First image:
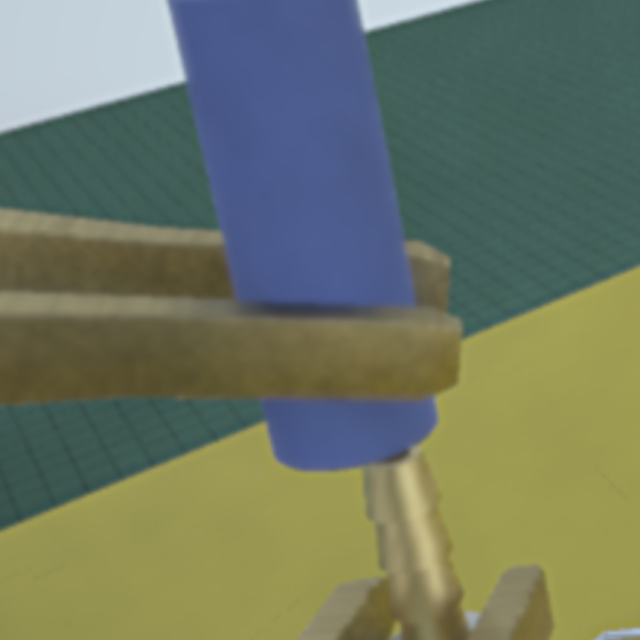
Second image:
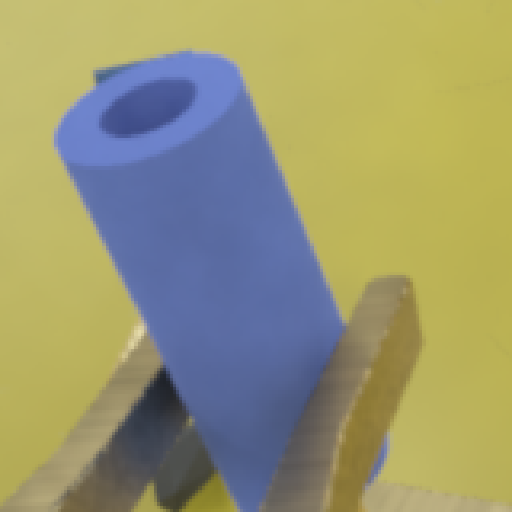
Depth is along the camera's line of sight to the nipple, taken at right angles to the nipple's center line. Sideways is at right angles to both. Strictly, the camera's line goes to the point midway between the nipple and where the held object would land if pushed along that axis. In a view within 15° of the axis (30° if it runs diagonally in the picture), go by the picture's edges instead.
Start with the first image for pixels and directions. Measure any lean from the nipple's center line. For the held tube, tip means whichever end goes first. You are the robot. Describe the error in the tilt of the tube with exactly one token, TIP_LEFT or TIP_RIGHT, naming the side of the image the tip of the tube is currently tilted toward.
TIP_LEFT
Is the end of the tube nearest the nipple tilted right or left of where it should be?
left
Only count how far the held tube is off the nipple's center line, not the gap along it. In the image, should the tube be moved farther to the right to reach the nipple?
Yes
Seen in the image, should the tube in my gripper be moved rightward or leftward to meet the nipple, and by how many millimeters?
Rightward, 1.8 mm
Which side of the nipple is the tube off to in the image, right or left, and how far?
Left, 1.8 mm
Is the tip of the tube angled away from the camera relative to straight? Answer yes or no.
no
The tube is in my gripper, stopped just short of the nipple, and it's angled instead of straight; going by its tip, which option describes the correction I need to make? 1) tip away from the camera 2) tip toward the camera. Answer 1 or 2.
1
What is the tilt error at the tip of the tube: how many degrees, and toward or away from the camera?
2° toward the camera
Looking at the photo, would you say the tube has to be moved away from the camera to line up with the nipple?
Yes
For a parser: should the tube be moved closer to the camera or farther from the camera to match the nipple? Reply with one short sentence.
It should be moved farther from the camera.
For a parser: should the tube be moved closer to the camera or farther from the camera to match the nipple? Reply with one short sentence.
It should be moved farther from the camera.
